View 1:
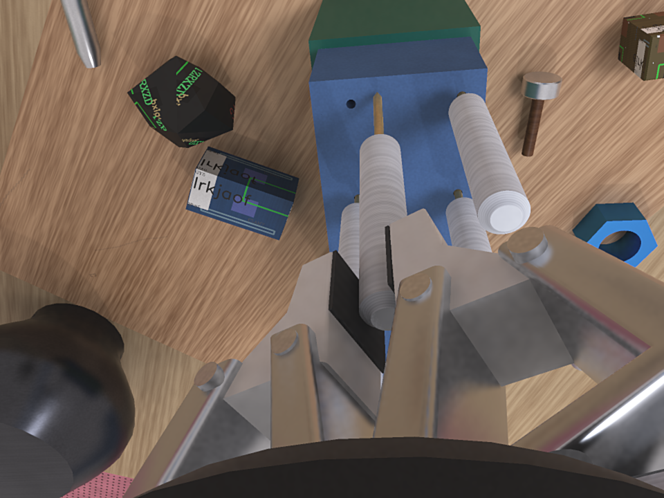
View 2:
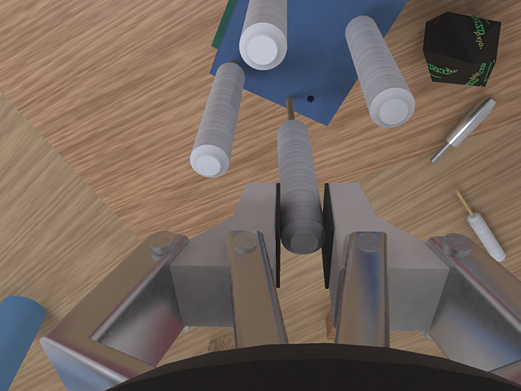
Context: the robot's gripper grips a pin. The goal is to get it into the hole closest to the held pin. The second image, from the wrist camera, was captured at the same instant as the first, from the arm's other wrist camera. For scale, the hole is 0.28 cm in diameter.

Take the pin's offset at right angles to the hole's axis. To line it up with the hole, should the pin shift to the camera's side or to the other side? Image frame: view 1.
the other side
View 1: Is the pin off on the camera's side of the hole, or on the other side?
the camera's side
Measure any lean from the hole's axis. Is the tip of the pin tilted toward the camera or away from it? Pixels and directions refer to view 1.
toward
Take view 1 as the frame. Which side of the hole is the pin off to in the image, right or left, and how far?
Right, 7.3 mm
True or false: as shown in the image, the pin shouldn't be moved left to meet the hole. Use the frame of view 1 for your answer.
False
